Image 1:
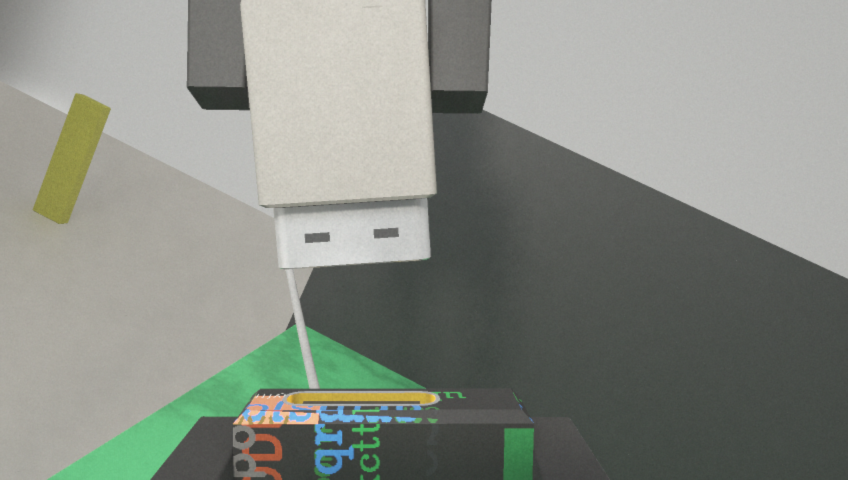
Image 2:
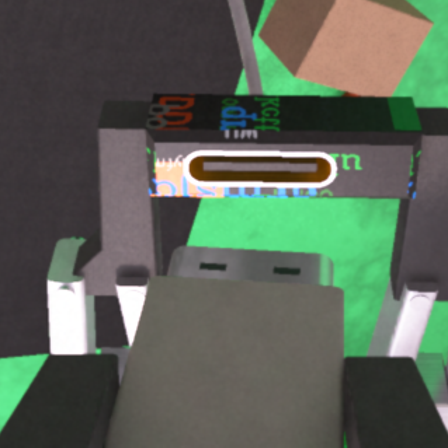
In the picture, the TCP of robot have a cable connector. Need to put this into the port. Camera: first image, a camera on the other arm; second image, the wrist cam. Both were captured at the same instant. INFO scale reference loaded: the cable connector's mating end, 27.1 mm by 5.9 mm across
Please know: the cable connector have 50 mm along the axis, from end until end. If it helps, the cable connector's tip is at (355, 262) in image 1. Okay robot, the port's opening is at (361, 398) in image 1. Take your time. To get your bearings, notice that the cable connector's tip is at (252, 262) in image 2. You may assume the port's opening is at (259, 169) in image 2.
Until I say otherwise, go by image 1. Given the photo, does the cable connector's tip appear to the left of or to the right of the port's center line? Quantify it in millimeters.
1.2 mm left
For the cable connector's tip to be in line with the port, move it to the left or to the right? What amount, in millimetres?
1.2 mm right
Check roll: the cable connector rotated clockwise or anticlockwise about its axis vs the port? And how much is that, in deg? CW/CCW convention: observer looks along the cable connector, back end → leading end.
0°
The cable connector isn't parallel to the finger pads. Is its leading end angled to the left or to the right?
Right
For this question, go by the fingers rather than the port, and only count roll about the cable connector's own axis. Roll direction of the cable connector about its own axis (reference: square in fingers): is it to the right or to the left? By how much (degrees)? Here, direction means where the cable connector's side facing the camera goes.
0°
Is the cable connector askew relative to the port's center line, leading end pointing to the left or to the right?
Right
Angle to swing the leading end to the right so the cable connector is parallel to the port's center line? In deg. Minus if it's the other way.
-4
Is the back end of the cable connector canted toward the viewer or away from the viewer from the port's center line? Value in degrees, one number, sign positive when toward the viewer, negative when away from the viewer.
1
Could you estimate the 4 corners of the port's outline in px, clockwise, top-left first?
(290, 392), (434, 392), (436, 404), (284, 404)
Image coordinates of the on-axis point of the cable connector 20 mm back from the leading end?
(346, 150)
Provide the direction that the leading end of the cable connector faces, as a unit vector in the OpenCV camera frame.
[0.06, 0.99, 0.12]
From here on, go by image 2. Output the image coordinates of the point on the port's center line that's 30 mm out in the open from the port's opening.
(258, 270)
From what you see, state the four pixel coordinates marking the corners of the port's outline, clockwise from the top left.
(187, 154), (332, 156), (330, 183), (188, 182)
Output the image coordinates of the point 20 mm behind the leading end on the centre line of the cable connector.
(240, 349)
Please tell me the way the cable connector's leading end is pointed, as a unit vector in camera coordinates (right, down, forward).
[0.07, -0.51, 0.86]
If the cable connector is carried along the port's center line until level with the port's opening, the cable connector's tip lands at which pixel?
(254, 177)
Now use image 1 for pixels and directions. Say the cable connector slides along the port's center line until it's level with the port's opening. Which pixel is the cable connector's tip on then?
(355, 401)
